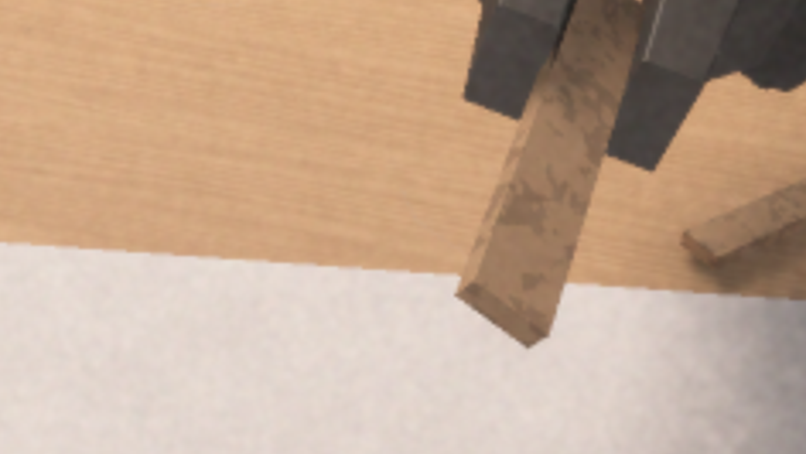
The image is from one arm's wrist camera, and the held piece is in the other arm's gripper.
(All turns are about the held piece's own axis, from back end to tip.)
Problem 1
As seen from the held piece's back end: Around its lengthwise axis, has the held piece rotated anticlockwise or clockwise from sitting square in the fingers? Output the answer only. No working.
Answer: anticlockwise

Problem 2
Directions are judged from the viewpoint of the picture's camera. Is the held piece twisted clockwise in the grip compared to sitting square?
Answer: yes

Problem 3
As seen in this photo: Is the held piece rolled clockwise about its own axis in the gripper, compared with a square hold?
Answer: yes

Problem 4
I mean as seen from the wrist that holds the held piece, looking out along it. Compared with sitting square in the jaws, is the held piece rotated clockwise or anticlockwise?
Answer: anticlockwise
